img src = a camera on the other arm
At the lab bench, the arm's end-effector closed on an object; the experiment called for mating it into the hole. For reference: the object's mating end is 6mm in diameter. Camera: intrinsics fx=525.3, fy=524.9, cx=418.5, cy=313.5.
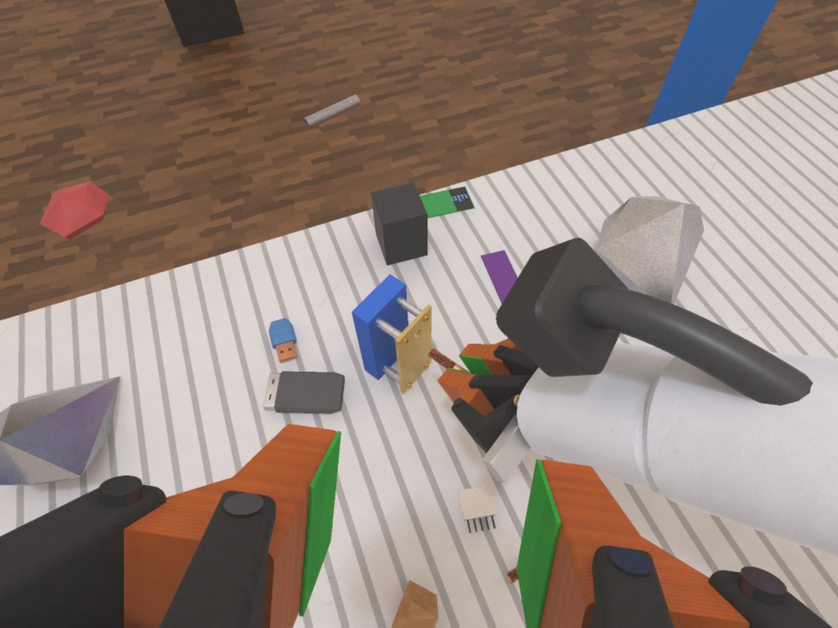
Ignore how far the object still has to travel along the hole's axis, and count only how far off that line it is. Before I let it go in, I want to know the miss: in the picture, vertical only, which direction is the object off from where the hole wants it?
Down
